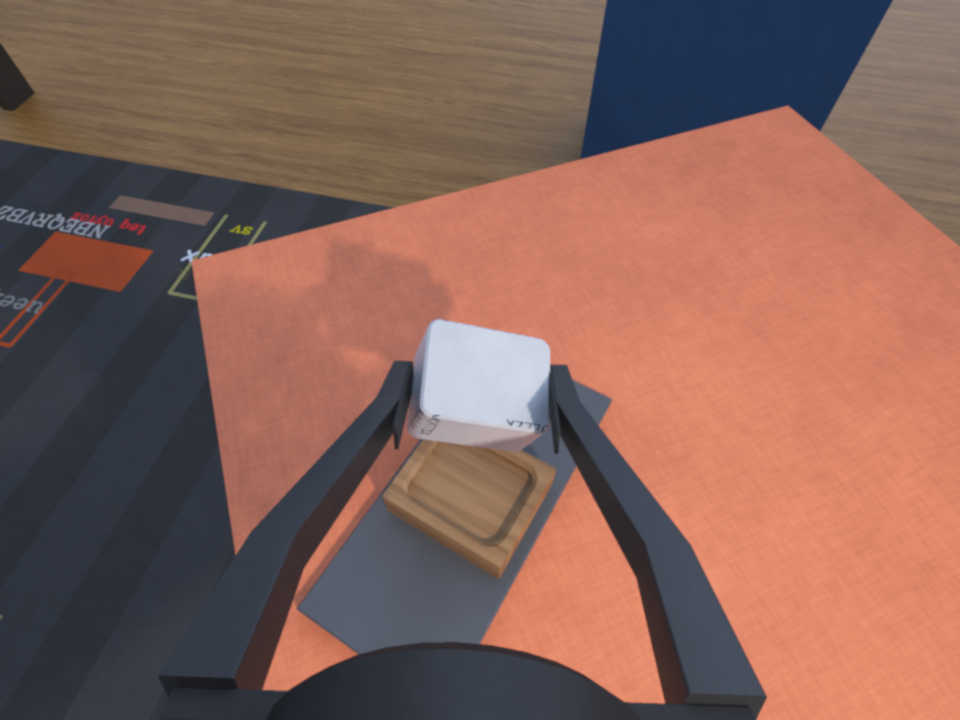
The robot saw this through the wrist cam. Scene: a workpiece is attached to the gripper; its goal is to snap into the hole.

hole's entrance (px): (470, 482)
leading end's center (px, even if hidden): (469, 400)
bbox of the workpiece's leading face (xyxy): [407, 349, 523, 451]
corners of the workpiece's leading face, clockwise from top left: (417, 349), (523, 368), (521, 451), (407, 435)
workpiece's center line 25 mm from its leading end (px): (489, 374)
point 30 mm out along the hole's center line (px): (469, 453)
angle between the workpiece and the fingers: 58 deg
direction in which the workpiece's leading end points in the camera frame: [-0.29, 0.40, 0.87]
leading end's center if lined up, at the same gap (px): (467, 422)
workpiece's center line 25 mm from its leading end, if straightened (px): (467, 362)
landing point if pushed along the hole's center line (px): (471, 462)
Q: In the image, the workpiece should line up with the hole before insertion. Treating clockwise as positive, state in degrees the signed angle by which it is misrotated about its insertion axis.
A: -29°
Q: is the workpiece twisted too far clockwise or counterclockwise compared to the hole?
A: counterclockwise
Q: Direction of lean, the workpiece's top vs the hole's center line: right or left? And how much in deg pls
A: right, 16 deg
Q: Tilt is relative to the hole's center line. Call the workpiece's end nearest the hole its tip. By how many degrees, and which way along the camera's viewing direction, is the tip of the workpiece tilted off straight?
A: 10° away from the camera
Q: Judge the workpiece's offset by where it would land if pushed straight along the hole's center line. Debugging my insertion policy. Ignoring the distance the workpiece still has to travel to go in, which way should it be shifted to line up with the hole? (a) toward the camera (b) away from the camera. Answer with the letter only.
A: a
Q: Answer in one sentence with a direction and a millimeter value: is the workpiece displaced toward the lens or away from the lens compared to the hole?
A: It is displaced 9.2 mm away from the lens.
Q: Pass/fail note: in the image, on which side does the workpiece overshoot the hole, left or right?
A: Right
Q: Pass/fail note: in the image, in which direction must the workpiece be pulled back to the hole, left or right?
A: Left
